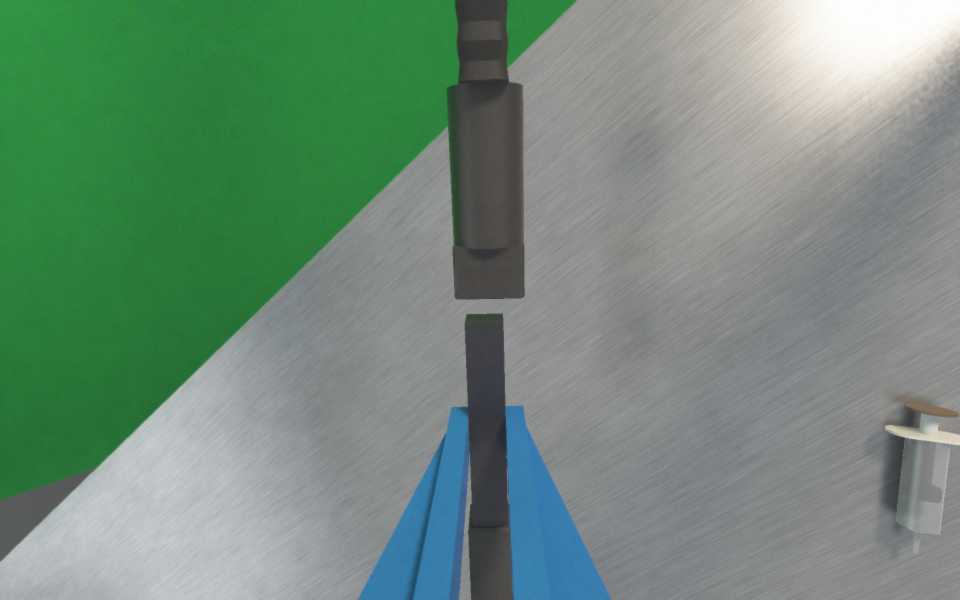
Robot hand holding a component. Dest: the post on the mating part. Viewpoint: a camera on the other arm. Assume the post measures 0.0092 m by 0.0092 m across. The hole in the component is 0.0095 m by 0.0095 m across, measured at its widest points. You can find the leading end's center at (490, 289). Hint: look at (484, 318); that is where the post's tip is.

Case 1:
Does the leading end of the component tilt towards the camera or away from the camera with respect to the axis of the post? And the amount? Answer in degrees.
away, 4°
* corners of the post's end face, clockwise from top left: (466, 314), (502, 313), (503, 322), (464, 323)
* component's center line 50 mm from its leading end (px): (484, 64)
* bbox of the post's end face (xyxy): [464, 313, 503, 323]
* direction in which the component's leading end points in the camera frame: [0.03, 0.96, 0.28]
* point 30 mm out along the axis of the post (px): (480, 192)
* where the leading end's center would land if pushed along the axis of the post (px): (490, 317)
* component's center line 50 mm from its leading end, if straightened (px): (483, 68)
